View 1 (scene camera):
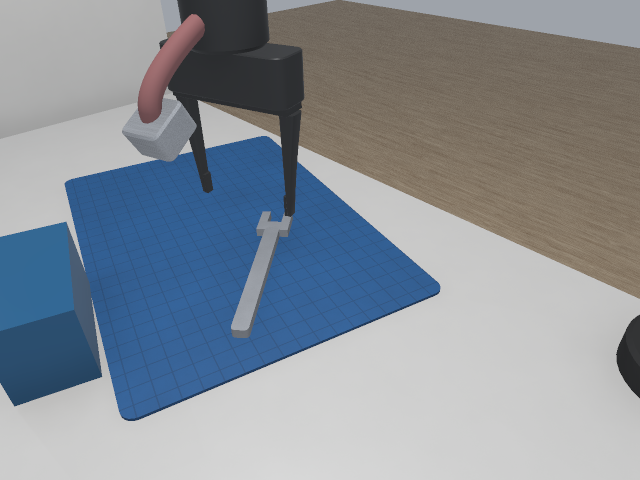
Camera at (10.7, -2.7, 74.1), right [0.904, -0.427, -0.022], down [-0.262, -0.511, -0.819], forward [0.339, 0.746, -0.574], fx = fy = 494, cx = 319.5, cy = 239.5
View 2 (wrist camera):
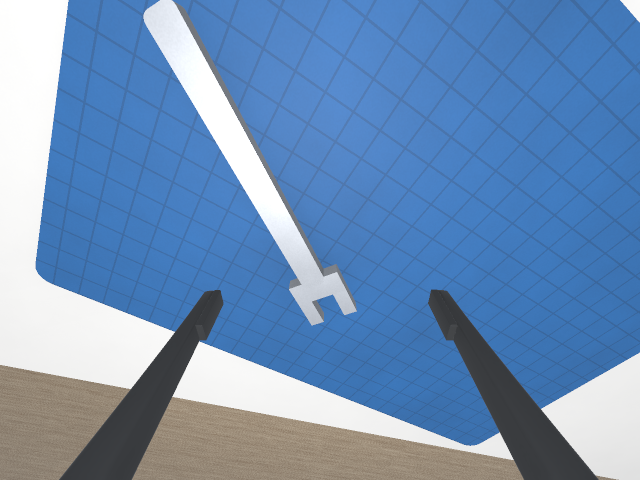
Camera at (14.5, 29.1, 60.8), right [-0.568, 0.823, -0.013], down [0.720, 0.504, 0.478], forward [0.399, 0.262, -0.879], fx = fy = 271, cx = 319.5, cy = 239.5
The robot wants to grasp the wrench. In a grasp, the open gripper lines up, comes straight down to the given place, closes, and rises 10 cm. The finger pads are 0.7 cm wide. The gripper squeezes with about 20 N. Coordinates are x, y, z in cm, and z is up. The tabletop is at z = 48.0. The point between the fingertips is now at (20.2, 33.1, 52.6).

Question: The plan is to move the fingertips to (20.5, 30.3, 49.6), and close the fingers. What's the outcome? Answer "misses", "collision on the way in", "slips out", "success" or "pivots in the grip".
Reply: misses

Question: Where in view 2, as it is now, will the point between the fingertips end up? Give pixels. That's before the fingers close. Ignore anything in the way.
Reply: (271, 229)

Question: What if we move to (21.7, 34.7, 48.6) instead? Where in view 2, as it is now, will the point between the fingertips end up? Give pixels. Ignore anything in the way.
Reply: (333, 278)

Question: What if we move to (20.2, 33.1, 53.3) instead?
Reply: (325, 308)

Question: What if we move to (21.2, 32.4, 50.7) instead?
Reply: (300, 275)

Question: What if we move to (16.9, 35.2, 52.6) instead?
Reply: (426, 263)

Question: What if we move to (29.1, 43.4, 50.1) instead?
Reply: (372, 419)

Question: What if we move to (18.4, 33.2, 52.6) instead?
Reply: (354, 266)
